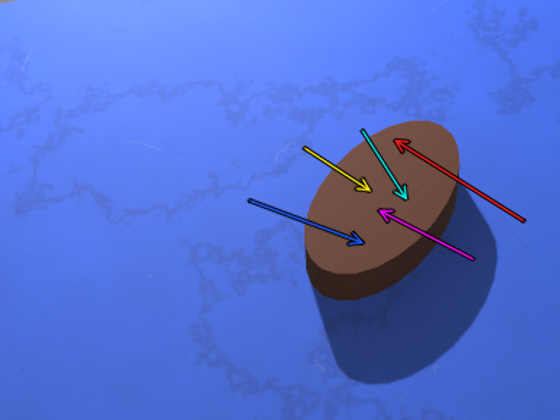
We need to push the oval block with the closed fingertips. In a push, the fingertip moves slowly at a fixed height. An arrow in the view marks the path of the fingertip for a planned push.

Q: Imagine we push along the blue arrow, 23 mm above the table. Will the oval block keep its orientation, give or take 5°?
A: No.

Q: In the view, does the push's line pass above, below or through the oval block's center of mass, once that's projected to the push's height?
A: Below it

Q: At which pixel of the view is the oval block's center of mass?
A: [383, 207]

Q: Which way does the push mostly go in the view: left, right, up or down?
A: right
